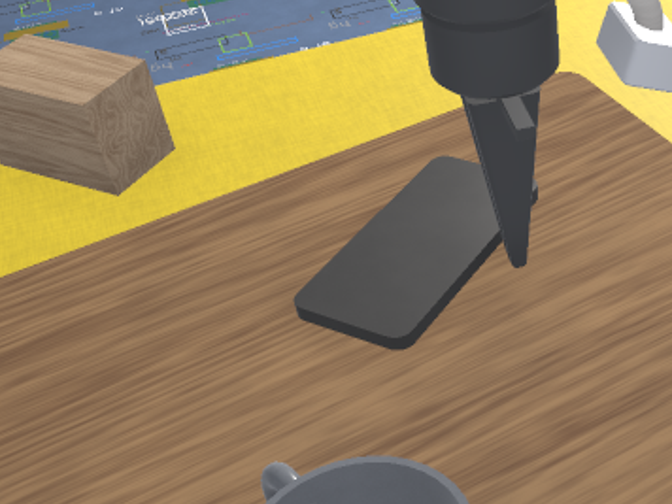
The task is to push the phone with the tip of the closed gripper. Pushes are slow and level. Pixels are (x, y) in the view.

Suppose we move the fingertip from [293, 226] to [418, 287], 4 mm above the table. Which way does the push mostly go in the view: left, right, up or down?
right

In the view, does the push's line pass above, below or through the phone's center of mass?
Below it

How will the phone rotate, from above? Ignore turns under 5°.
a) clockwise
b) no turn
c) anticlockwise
c
